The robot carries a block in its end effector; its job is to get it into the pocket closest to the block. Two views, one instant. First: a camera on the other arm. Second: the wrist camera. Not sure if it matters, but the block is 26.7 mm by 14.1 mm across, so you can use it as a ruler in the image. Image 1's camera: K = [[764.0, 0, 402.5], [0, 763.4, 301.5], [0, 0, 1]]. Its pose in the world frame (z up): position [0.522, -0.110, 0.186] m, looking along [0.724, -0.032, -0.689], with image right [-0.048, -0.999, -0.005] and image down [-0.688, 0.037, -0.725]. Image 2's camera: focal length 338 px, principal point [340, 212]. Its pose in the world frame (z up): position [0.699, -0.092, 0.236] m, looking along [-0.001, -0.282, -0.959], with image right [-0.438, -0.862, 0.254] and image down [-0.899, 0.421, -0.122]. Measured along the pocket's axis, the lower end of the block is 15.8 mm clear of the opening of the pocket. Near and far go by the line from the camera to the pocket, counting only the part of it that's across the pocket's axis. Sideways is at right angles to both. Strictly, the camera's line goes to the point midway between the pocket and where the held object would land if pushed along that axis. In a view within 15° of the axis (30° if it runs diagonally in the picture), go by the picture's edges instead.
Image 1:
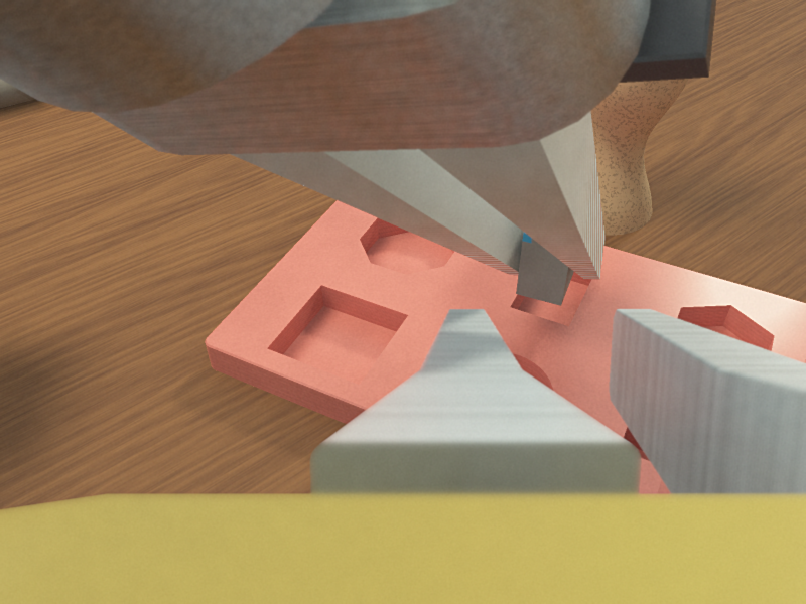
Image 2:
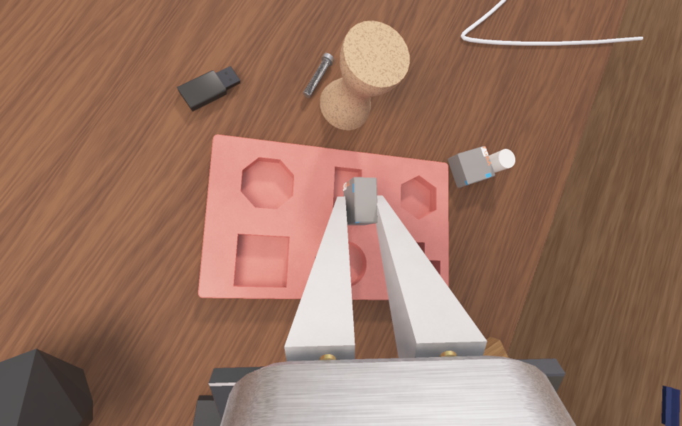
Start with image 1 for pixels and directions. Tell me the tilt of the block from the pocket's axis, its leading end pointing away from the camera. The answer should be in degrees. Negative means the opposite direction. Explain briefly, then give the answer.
If it were straight, the block would be seen about 49° from end-on
It's seen about 48° from end-on
Its back end leans 49 - 48 = 1° towards the camera, so its leading end points away from the camera
Final answer: 1
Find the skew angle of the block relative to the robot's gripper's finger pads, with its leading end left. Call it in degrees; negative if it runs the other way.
15
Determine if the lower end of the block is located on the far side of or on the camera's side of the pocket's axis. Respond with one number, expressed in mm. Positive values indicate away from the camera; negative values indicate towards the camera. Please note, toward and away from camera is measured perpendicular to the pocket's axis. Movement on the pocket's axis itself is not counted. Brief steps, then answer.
Image 1: leading end at [549, 273], pocket at [555, 286]
Image 2: leading end at [353, 205], pocket at [347, 190]
Let g be the gap along the axis, d the offset away from image 1's camera, and s the offset to the right in image 1
s ≈ -2.5 mm
In image 1 it looks 3.6 mm out along the axis: 0.75 g + 0.66 d = 3.6
In image 2 it looks 10.1 mm across the axis (down is positive): -0.9 d + 0.44 s = 10.1
Solving: g = 15.8 mm, d = -12.4 mm
Final answer: -12.4
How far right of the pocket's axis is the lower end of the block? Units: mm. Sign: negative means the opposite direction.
-2.5
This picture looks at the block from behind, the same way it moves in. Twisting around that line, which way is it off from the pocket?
Counterclockwise.
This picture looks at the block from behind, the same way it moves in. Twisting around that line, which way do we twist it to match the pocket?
Clockwise.
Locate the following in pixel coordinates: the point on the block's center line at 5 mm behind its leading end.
[551, 261]
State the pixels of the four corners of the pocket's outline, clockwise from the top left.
[542, 250], [598, 266], [569, 326], [509, 307]
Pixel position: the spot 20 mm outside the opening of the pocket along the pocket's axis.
[563, 240]
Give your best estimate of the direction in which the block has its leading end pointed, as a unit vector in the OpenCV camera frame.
[0.02, 0.71, 0.70]
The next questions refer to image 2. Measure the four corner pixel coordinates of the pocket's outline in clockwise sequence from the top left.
[334, 166], [362, 169], [360, 214], [332, 212]
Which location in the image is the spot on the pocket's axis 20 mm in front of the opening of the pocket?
[356, 184]
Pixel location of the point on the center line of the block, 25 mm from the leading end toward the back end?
[366, 199]
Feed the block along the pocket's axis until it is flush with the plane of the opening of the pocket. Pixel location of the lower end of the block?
[347, 208]
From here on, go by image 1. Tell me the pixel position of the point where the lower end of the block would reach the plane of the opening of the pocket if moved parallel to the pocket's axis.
[543, 309]
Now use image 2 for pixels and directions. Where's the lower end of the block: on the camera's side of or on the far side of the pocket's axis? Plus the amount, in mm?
camera's side, 7.0 mm
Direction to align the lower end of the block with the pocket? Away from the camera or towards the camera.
away
